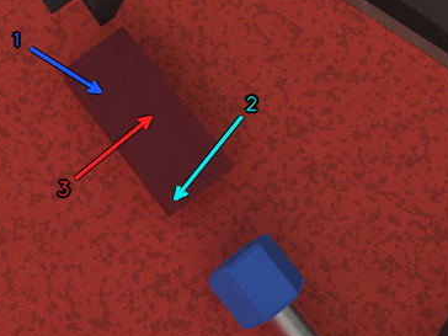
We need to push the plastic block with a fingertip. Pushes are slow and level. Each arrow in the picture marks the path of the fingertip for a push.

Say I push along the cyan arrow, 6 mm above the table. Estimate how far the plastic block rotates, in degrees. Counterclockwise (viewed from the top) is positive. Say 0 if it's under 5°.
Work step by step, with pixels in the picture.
The push goes from (241, 117) to (175, 198).
In the picture, it goes mostly down.
The center of mass is at (145, 122).
The push's line passes right of the center of mass.
Pushing down, right of the center of mass, turns it clockwise.
Answer: -36
